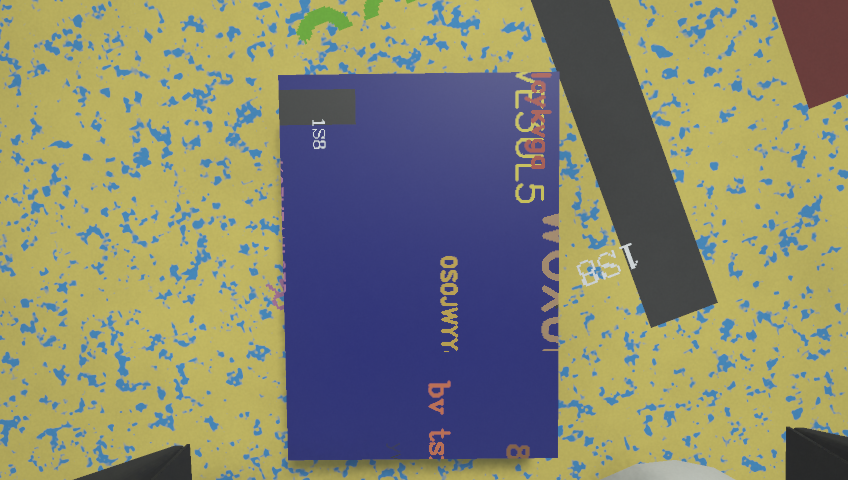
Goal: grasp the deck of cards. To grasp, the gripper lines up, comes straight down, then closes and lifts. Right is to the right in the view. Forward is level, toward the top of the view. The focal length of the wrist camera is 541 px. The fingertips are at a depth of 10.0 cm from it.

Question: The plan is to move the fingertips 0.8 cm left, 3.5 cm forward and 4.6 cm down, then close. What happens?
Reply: It's held firmly, and lifts cleanly.

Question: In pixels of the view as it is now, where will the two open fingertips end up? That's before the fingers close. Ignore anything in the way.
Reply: (234, 260) and (646, 247)

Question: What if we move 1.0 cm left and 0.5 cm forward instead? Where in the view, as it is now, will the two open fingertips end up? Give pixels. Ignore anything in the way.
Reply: (137, 447) and (731, 429)

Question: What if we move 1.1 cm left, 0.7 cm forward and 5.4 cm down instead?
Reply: (233, 354) and (619, 343)
